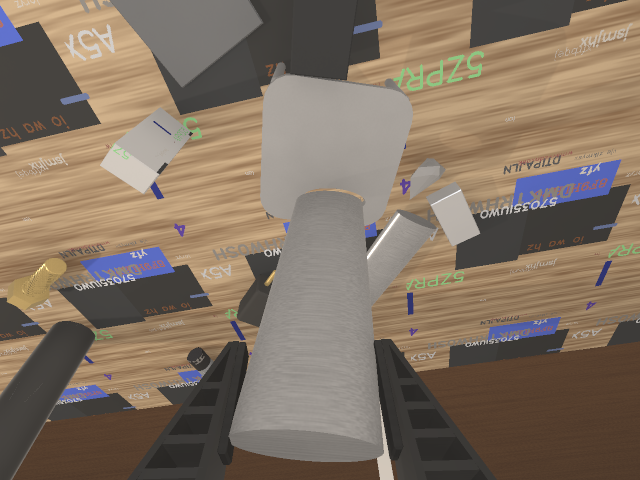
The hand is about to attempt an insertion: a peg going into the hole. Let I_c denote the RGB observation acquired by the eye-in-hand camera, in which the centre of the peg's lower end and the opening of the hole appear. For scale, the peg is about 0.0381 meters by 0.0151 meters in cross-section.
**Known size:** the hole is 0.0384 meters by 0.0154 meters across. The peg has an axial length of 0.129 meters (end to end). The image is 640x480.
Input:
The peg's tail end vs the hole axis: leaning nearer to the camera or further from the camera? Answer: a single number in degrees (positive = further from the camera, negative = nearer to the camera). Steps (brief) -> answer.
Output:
If it were straight, the peg would be seen about 31° from end-on
It's seen about 27° from end-on
Its tail end leans 31 - 27 = 4° nearer to the camera, so its tip points further from the camera
Answer: -4

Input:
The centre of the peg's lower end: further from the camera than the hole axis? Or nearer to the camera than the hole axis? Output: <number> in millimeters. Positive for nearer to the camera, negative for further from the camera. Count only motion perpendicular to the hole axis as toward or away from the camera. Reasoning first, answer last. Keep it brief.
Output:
Tip at (329,202), hole at (334,199)
Gap along the axis ≈ 10.9 mm
Pushed straight in, it lands at (328,193)
Its miss has a component of 7.2 px nearer to the camera
Scale that way ≈ 1.44 px/mm
Offset = 7.2 / 1.44 = 5.0 mm
Answer: 5.0

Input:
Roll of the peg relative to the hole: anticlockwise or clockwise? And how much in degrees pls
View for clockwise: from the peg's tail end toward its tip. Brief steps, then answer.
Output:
Across its tip, its midline runs from (297,201) to (361,204)
Matched to the hole, that would run from (297,197) to (360,207)
So it's rolled about 7° anticlockwise
Answer: 7 deg anticlockwise
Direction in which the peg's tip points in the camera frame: [0.07, -0.55, 0.83]
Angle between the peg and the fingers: 7 deg
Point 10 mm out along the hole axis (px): (335,208)
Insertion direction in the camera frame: [-0.03, -0.61, 0.79]
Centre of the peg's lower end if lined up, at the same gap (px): (335,209)
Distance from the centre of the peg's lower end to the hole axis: 6.0 mm
